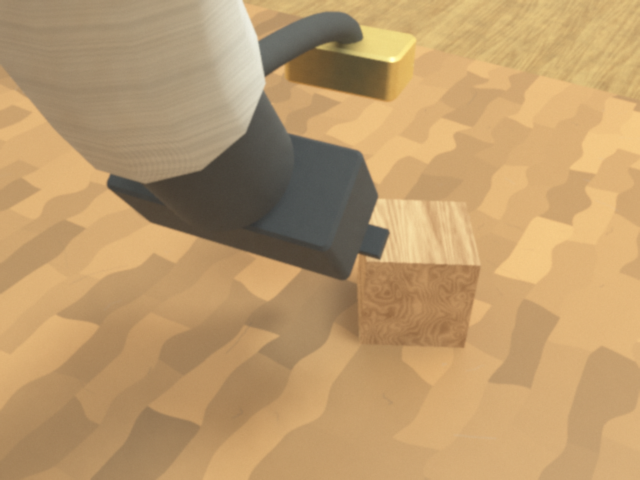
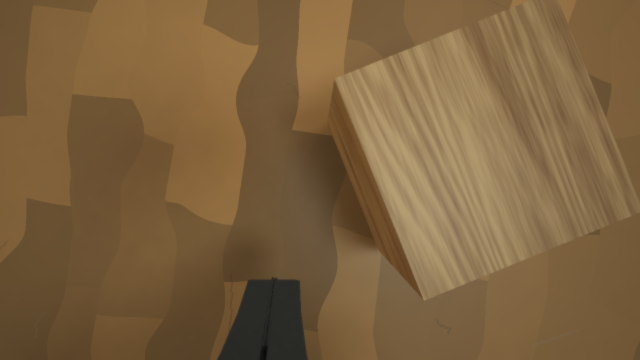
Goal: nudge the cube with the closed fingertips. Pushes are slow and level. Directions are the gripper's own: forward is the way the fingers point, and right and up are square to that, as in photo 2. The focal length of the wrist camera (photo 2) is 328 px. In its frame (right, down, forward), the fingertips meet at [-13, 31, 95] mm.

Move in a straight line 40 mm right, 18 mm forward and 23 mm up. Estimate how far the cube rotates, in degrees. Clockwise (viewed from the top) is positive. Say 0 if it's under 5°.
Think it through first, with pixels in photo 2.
The push goes from [275, 289] to [416, 190].
In photo 2, it goes mostly right.
The center of mass is at [443, 154]. Projected to the push's height, it's at [471, 148].
The push's line passes through the center of mass.
Pushing right, through the center of mass, slides it with almost no turn.
Answer: 0

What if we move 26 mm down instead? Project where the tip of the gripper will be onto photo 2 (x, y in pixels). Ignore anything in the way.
[280, 335]

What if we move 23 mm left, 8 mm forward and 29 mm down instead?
[219, 317]
